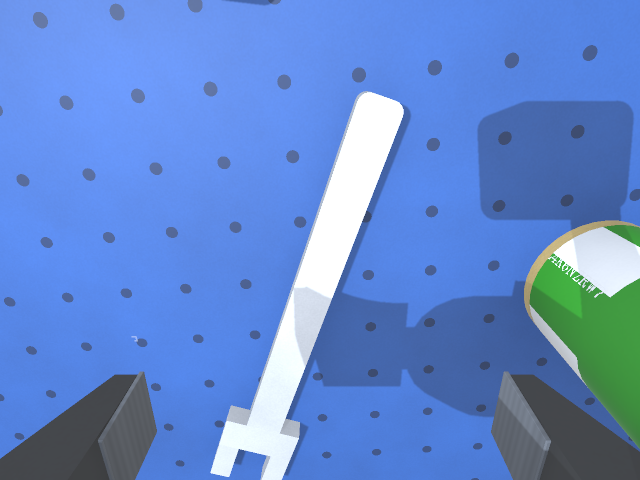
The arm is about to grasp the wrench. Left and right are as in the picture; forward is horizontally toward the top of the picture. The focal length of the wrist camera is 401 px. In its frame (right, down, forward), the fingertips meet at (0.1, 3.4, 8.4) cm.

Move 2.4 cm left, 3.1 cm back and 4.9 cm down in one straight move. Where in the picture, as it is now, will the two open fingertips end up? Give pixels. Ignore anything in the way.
(153, 363) and (358, 363)

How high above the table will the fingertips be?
2.6 cm

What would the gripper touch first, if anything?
Nothing

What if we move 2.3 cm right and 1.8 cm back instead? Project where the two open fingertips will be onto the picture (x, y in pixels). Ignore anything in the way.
(266, 462) and (587, 463)

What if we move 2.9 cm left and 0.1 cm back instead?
(14, 406) and (355, 407)

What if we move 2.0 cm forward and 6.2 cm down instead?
(214, 215) and (432, 214)
